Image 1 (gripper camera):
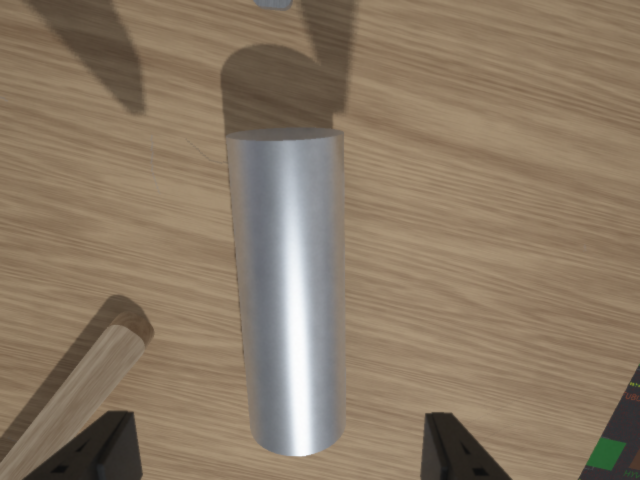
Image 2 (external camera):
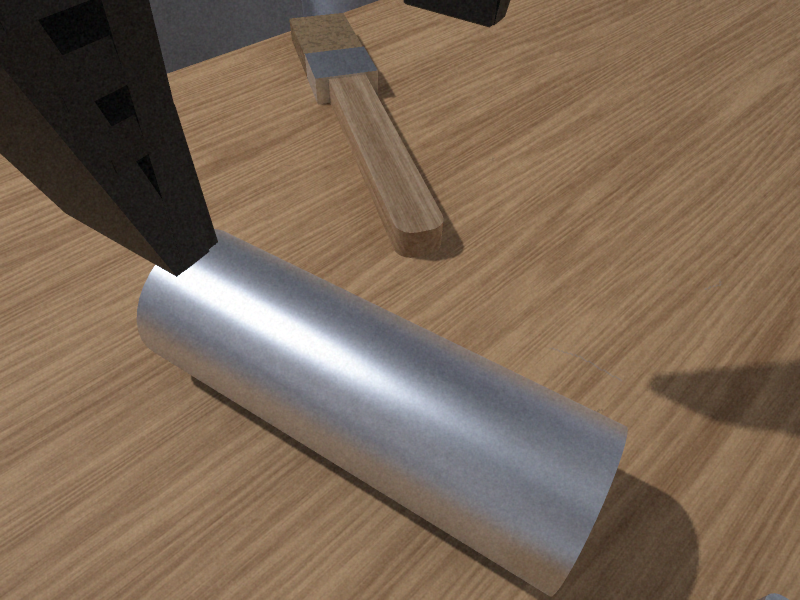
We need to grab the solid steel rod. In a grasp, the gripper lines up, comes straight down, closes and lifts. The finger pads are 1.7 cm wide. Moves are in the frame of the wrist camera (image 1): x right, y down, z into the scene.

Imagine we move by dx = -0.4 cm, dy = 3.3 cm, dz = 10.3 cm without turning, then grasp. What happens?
It swings in the fingers, since they grip too far from its center of mass.
